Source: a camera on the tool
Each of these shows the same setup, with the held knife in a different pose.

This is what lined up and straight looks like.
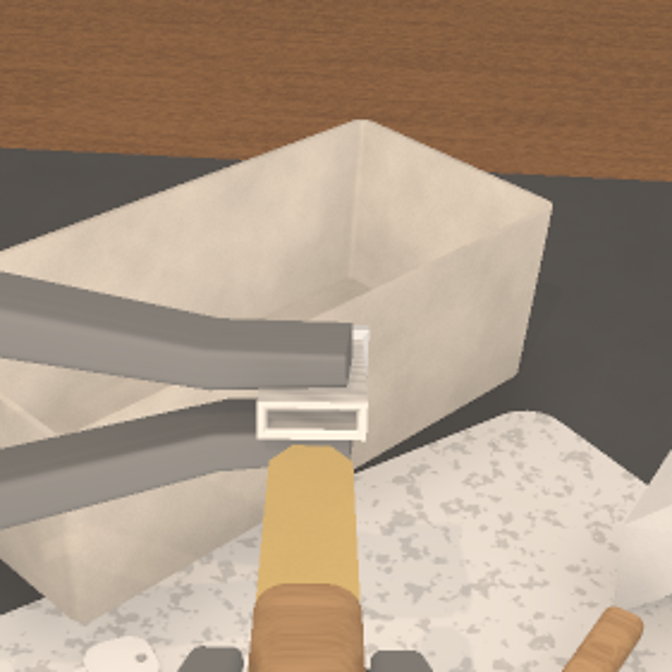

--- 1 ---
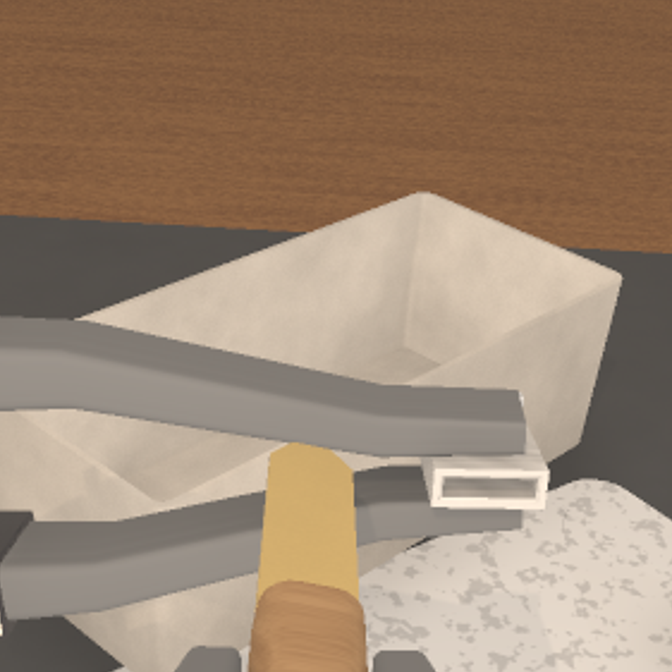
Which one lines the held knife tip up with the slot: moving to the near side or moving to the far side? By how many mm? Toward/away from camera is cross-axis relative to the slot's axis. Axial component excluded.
16 mm to the far side
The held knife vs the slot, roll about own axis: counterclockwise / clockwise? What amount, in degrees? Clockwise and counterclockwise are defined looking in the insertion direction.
11° clockwise
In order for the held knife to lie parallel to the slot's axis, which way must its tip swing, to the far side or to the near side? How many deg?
3° to the far side
